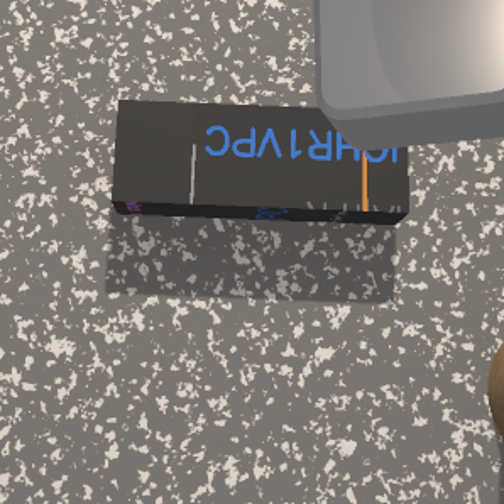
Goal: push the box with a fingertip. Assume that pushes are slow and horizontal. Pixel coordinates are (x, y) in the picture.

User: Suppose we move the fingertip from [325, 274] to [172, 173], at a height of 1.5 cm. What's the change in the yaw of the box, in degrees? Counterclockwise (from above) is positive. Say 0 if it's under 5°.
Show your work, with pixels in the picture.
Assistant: In the picture, it goes mostly left.
The center of mass is at [259, 163].
The push's line passes below the center of mass.
Pushing left, below the center of mass, turns it clockwise.
Answer: -17
